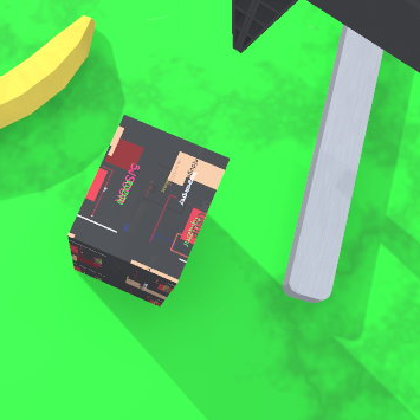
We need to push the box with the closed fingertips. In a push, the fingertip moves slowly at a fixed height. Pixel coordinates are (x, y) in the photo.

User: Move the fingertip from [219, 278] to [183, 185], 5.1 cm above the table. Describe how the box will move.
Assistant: It slides, and turns counterclockwise by about 25° (seen from above).
